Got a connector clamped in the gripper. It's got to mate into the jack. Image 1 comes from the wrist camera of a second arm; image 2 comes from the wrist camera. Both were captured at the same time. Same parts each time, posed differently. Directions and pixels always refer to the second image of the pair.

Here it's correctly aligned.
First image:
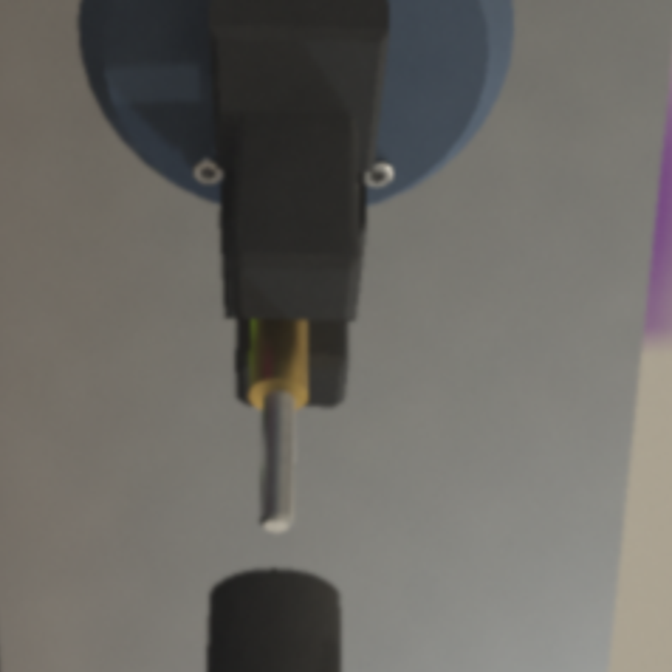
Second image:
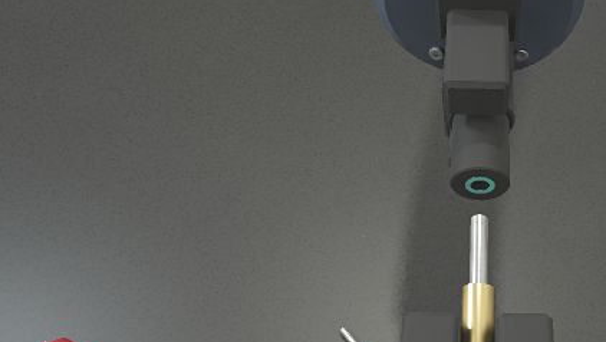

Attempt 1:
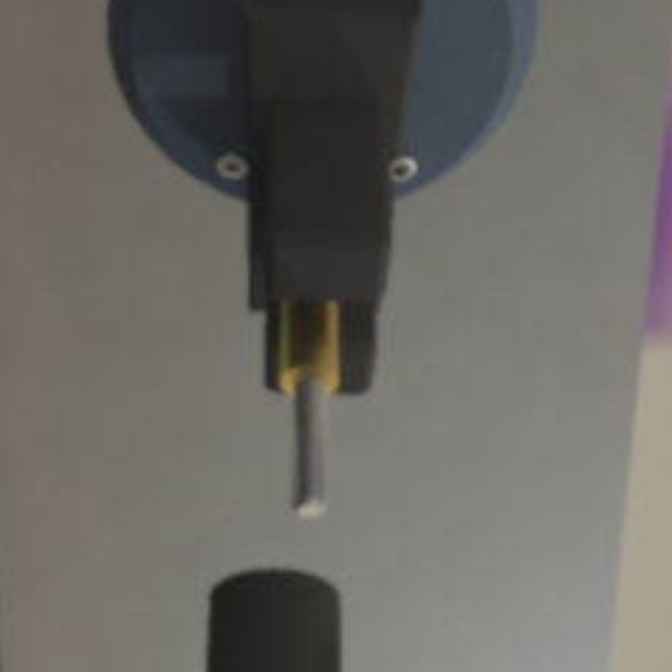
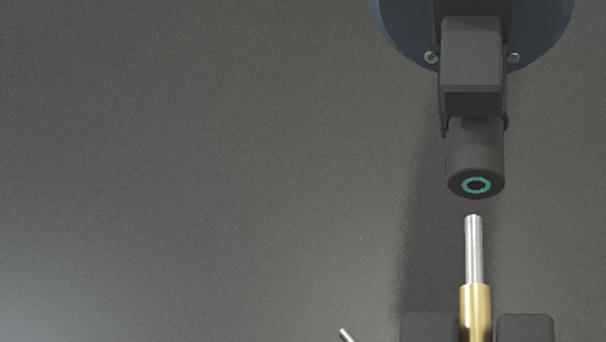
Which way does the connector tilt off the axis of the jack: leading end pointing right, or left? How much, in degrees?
Left, 1°
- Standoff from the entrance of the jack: 11 mm
